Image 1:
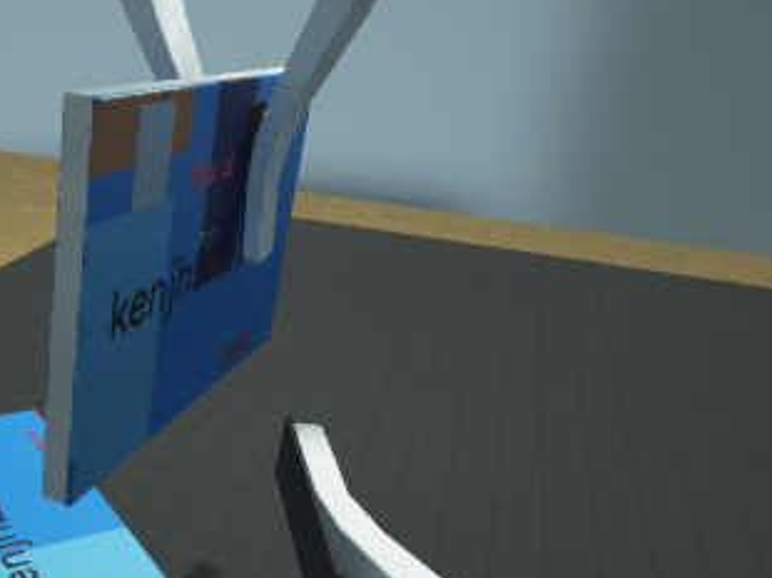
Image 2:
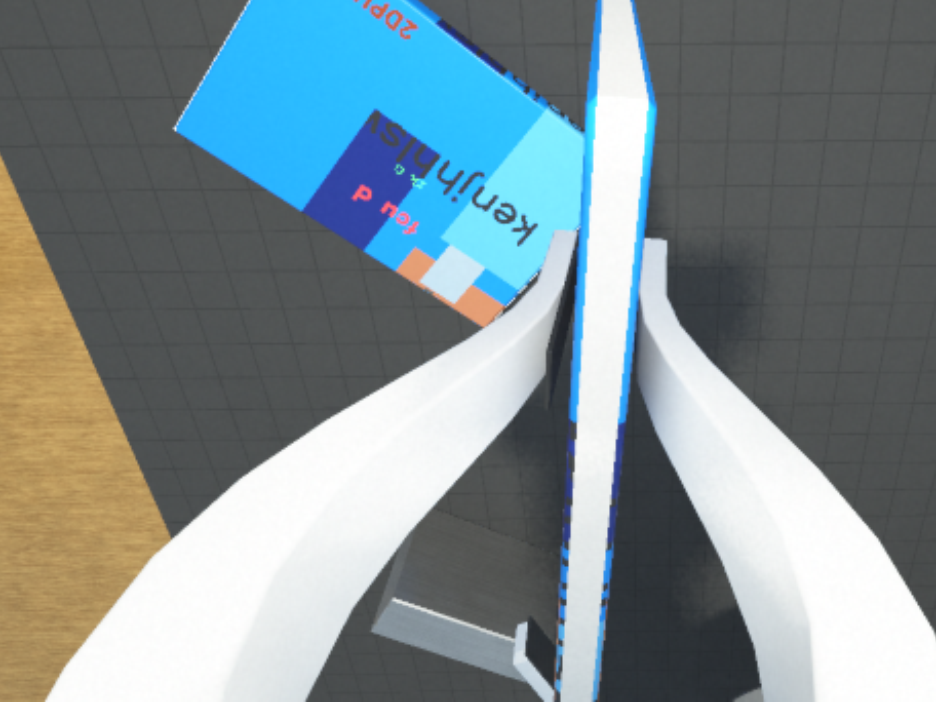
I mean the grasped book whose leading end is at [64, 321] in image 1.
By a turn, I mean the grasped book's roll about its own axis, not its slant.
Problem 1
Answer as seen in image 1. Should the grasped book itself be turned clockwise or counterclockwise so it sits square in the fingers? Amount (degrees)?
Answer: counterclockwise, 4.6 deg
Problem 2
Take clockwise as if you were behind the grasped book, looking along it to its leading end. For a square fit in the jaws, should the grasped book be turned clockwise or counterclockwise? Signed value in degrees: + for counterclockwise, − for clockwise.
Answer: -4.6
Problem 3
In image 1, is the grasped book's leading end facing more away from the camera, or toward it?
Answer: toward
